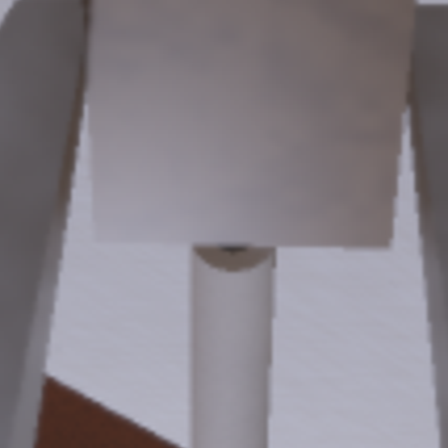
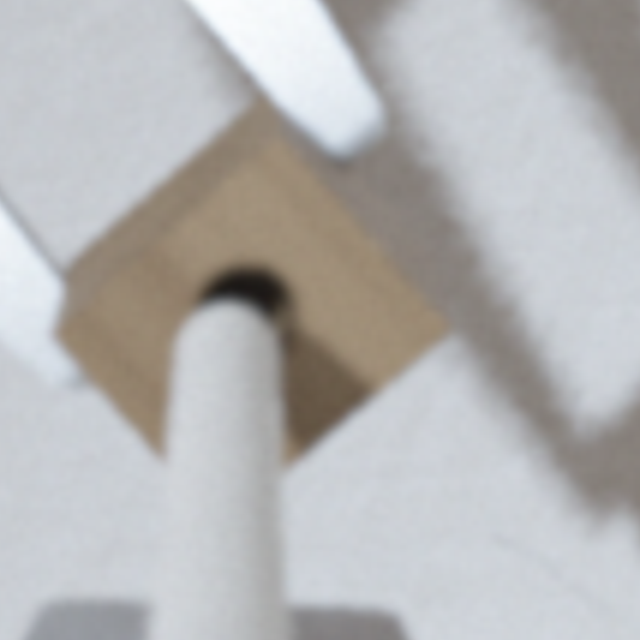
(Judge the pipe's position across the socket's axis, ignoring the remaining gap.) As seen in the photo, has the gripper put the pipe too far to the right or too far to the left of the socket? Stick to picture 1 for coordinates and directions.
It has put it too far to the left.
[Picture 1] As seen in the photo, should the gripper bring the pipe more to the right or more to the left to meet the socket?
It should bring it more to the right.
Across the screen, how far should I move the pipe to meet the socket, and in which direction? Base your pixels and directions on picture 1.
1.6 mm to the right
